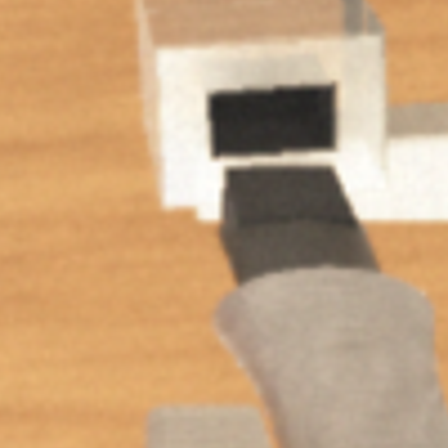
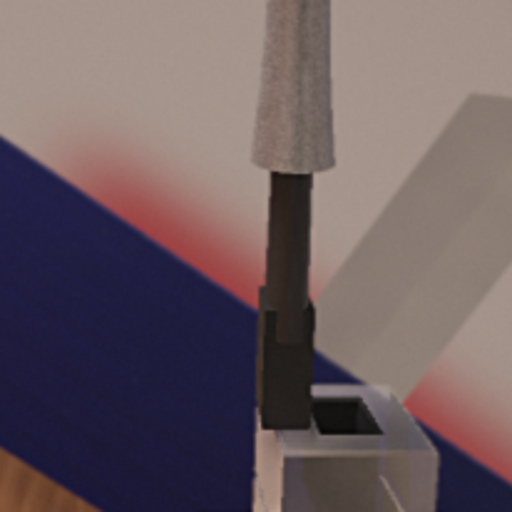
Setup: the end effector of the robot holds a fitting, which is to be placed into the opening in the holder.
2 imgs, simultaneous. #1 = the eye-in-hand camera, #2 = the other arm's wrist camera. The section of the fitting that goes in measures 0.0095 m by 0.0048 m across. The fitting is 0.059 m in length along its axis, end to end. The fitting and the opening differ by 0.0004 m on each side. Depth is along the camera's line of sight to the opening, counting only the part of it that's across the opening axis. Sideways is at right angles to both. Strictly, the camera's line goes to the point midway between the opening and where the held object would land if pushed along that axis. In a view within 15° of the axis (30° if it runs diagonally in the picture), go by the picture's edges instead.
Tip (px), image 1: (276, 189)
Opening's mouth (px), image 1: (272, 121)
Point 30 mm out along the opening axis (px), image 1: (329, 264)
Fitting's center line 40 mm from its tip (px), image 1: (357, 411)
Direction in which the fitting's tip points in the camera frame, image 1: [0.00, -0.31, 0.95]
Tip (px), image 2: (281, 413)
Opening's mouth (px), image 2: (341, 414)
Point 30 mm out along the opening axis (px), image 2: (358, 115)
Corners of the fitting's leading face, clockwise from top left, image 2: (256, 398), (299, 398), (308, 430), (261, 429)
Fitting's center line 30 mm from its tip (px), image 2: (293, 114)
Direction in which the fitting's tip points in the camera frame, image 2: [0.00, 0.97, 0.26]
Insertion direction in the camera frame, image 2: [0.00, 0.97, 0.26]
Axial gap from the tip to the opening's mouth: 0.2 mm
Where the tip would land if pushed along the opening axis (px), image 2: (281, 415)
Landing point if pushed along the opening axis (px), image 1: (275, 188)
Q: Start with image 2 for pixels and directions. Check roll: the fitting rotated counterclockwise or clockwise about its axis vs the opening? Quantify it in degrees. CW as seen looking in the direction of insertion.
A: Clockwise, 4°
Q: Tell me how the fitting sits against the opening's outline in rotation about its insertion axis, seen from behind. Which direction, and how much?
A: Clockwise, 4 degrees
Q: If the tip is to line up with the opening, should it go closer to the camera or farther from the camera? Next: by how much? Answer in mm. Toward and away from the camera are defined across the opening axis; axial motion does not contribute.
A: Farther, 1.1 mm
